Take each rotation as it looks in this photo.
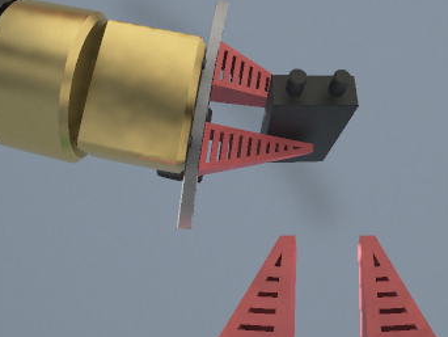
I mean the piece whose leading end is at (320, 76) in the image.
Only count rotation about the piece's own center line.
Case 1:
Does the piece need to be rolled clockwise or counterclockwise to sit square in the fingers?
clockwise
